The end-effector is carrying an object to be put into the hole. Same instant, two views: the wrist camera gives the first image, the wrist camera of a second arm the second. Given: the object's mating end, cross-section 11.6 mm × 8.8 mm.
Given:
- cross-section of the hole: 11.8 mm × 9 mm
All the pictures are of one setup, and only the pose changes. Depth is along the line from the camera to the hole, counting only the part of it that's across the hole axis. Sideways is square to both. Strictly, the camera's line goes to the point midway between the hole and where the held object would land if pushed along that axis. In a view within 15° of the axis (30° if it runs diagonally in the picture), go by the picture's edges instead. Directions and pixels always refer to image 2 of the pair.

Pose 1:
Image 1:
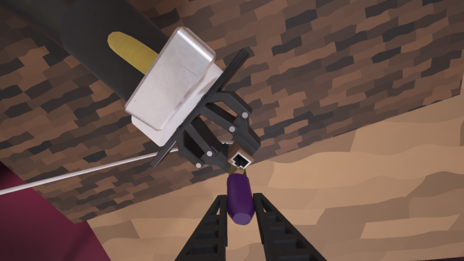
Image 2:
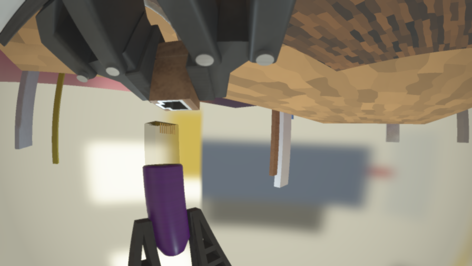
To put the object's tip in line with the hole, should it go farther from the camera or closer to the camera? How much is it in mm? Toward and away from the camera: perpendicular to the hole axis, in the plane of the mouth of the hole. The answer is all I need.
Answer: Closer, 2.0 mm
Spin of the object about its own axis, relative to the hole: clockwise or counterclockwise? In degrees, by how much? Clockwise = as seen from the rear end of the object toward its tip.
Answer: Counterclockwise, 25°
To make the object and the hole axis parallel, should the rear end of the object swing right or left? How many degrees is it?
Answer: Left, 3°

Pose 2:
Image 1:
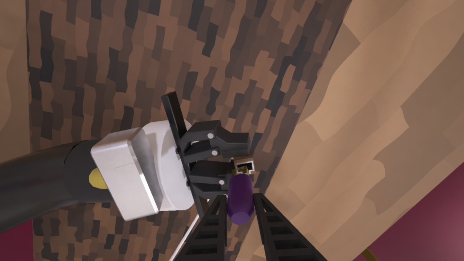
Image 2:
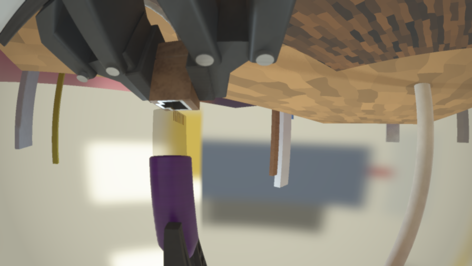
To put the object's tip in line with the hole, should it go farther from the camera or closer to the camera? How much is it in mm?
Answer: Farther, 3.4 mm
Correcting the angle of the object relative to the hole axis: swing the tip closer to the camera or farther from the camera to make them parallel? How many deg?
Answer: Closer, 5°
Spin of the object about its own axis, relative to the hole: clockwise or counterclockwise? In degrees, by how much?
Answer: Counterclockwise, 9°
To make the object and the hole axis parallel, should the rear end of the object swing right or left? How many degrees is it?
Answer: Left, 2°

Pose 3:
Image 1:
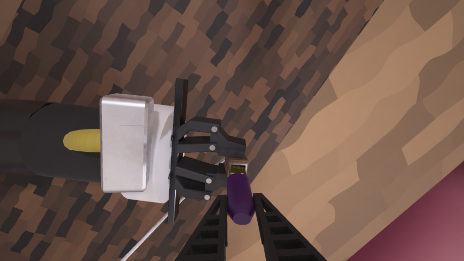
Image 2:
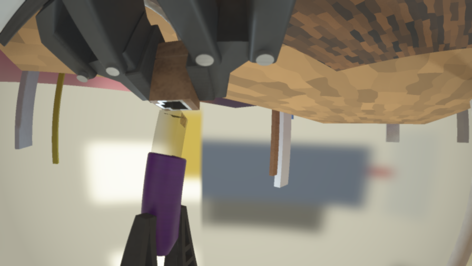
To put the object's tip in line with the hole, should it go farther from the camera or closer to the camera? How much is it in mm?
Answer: Farther, 1.9 mm
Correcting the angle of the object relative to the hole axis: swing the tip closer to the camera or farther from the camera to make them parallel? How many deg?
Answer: Closer, 3°
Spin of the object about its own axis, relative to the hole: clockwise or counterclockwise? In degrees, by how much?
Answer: Clockwise, 3°
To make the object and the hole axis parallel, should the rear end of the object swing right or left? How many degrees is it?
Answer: Right, 9°

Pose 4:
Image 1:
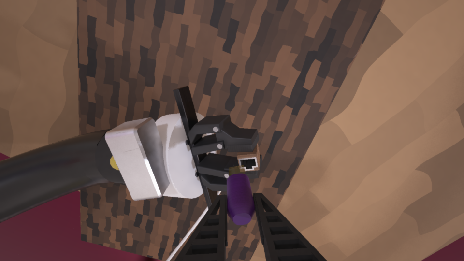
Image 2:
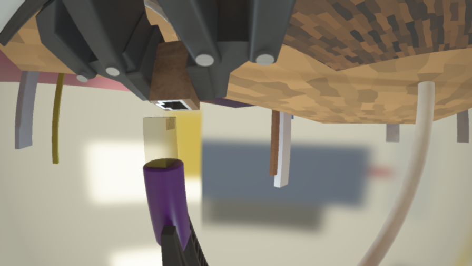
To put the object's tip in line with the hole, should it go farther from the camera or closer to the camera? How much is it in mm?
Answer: Farther, 7.4 mm
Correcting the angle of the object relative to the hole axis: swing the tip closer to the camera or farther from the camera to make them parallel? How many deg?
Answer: Farther, 10°
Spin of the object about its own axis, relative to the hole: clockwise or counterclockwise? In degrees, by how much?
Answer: Clockwise, 1°
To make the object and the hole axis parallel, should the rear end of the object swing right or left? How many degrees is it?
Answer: Left, 4°

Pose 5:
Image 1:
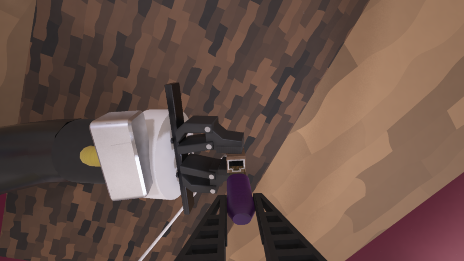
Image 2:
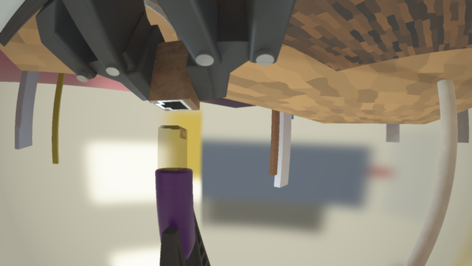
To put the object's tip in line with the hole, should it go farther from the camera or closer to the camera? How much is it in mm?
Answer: 0.0 mm
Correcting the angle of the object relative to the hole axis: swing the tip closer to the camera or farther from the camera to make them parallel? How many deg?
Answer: 0°
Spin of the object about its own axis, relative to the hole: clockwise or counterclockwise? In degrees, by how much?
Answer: 0°
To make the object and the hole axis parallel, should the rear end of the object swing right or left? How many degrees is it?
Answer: 0°
